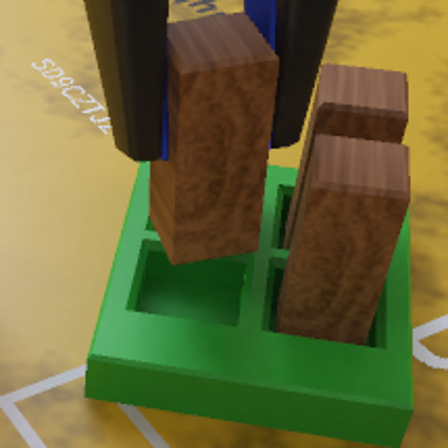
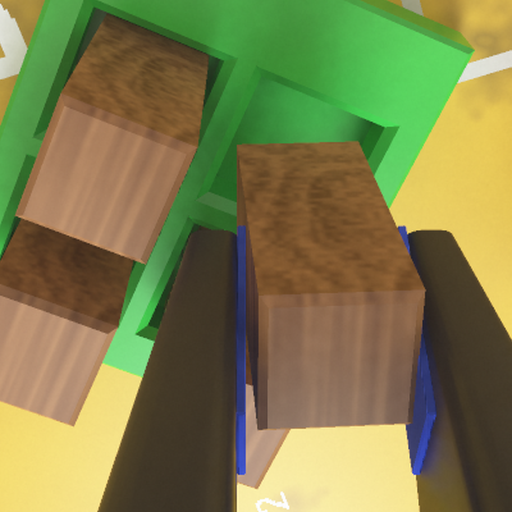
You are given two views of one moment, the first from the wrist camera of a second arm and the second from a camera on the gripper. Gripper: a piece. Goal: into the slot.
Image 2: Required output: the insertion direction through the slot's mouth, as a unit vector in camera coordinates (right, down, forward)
[0.00, -0.37, 0.93]

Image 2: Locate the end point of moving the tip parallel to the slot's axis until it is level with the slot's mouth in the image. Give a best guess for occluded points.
[292, 165]

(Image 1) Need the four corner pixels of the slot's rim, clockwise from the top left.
[149, 243], [247, 257], [238, 321], [134, 306]

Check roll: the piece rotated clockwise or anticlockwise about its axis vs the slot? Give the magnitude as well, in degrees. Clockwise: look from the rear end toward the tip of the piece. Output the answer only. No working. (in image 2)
23° anticlockwise

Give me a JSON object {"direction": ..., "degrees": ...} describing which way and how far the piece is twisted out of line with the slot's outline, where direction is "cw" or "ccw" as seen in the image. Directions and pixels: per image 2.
{"direction": "ccw", "degrees": 23}

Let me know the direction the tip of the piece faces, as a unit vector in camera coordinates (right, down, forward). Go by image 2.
[-0.07, -0.40, 0.92]

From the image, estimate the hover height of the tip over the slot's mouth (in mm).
12

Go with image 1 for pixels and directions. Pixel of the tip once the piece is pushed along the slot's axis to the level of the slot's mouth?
[194, 280]

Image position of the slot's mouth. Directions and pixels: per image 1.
[192, 281]

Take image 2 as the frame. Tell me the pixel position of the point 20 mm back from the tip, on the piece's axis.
[312, 261]

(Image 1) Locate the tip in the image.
[201, 236]

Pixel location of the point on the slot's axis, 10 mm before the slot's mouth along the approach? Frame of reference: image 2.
[299, 188]

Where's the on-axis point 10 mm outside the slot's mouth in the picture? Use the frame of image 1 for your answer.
[198, 243]

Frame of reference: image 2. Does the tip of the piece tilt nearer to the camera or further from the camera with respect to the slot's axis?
Nearer

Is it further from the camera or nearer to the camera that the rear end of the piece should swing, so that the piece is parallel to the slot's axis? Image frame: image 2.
Nearer

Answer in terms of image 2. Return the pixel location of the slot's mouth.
[296, 163]

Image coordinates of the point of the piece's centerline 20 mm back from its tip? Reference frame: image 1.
[207, 151]

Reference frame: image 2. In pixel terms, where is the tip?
[295, 194]
